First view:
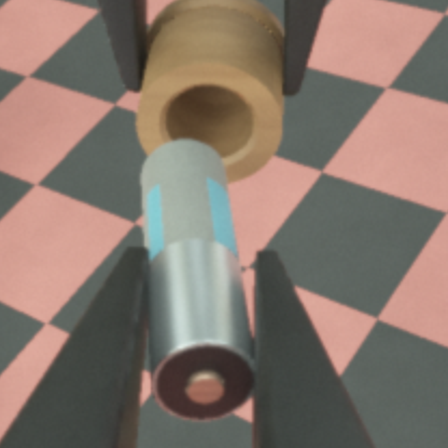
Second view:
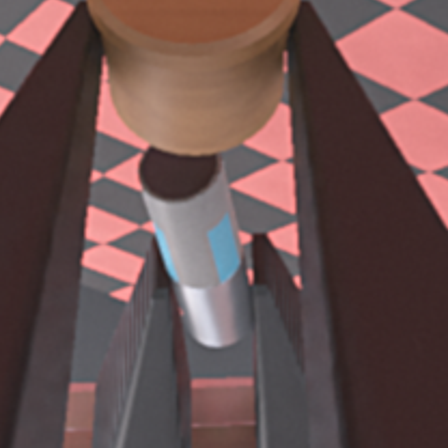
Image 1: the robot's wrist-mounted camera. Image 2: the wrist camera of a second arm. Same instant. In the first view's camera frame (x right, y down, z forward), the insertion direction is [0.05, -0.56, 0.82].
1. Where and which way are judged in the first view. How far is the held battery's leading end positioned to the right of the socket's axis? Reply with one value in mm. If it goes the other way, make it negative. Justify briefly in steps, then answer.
Tip at (183, 174), socket at (209, 126)
Gap along the axis ≈ 19.6 mm
Pushed straight in, it lands at (191, 110)
Its miss has a component of 18.9 px to the left
Scale that way ≈ 5.4 px/mm
Offset = 18.9 / 5.4 = 3.5 mm
Answer: -3.5
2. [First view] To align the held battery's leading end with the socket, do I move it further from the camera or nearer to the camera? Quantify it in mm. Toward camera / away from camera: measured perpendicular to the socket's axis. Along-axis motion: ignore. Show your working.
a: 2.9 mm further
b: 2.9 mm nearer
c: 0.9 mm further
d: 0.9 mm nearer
The first view: tip at (183, 174), socket at (209, 126)
The second view: tip at (178, 164), socket at (196, 78)
Let g be the gap along the axis, d the offset away from the first view's camera, and s the offset to the right in the first view
s ≈ -3.5 mm
In the first view it looks 8.5 mm out along the axis: 0.56 g + 0.83 d + 0.01 s = 8.5
In the second view it looks 14.0 mm out along the axis: 0.58 g - 0.81 d - 0.07 s = 14.0
Solving: g = 19.6 mm, d = -2.9 mm
Answer: a
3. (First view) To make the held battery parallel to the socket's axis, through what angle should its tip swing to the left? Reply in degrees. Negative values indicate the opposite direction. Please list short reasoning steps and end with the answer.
Tip at (183, 174)
50 mm back along its center line: (205, 383)
If it were straight, that would be at (153, 399)
The difference has a component of 49.6 px to the right
At about 7.58 px/mm, that's 49.6 / 7.58 = 6.5 mm
Its rear end leans asin(6.5 / 50) = 7° that way, so its tip points to the left
Answer: -7
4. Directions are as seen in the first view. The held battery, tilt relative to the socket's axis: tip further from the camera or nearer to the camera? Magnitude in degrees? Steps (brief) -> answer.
If it were straight, the held battery would be seen about 37° from end-on
It's seen about 33° from end-on
Its rear end leans 37 - 33 = 4° nearer to the camera, so its tip points further from the camera
Answer: further, 4 degrees
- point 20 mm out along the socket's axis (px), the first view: (201, 192)
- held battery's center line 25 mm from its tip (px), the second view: (201, 244)
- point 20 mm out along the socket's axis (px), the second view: (198, 148)
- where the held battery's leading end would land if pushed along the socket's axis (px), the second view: (175, 96)
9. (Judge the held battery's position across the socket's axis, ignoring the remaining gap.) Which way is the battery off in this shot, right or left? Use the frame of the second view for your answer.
It's off to the left.
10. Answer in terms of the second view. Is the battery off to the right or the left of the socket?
It's off to the left.
